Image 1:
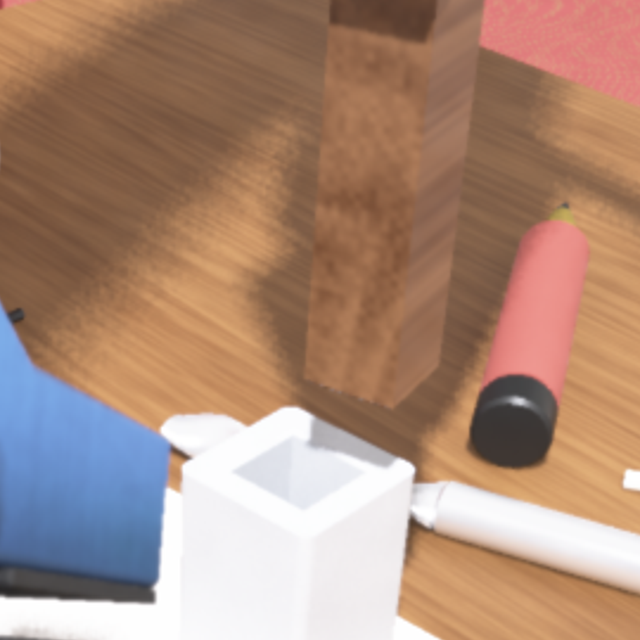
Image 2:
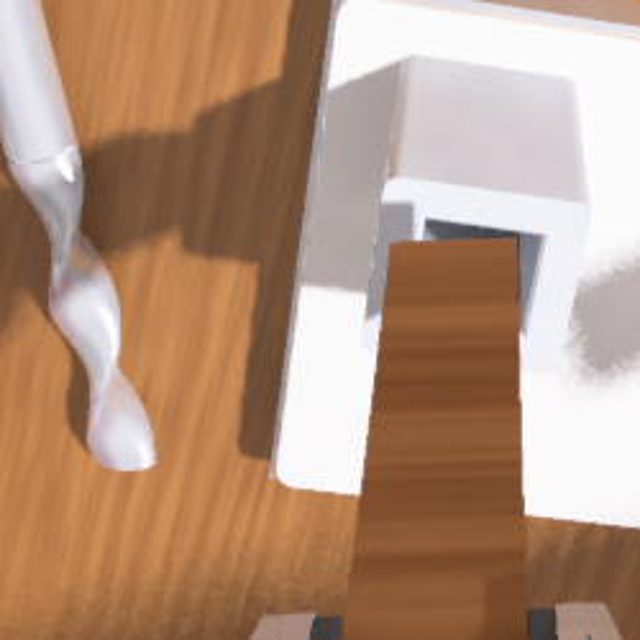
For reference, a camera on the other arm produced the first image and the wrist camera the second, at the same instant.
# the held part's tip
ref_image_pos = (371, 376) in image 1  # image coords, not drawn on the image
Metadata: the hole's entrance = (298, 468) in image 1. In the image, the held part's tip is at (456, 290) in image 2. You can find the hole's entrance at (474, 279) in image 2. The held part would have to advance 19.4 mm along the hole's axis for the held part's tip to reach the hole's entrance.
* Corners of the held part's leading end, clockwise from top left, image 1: (310, 382), (353, 345), (432, 370), (390, 409)
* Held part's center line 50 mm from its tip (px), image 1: (404, 40)
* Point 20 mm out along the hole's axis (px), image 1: (305, 357)
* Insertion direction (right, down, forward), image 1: [-0.01, 0.77, 0.64]
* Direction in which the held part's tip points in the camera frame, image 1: [-0.01, 0.77, 0.64]
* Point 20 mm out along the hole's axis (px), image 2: (472, 366)
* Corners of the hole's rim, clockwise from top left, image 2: (424, 220), (542, 237), (522, 335), (407, 320)
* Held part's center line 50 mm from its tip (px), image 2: (443, 589)
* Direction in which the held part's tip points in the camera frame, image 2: [-0.05, -0.42, 0.91]
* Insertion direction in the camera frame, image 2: [-0.05, -0.42, 0.91]
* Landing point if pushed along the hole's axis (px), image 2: (459, 211)
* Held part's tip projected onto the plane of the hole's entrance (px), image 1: (360, 484)

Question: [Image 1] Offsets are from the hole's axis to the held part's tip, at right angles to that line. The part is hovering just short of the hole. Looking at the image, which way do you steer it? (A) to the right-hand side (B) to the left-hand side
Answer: B

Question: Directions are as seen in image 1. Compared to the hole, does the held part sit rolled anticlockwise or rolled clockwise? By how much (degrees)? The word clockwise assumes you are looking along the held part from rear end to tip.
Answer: Anticlockwise, 11°

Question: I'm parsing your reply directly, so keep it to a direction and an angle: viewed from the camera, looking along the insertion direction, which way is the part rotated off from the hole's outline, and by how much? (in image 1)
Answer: counterclockwise 11°

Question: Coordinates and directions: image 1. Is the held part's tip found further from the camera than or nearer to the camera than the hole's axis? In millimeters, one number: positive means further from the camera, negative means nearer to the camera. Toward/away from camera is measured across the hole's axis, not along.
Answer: -3.2
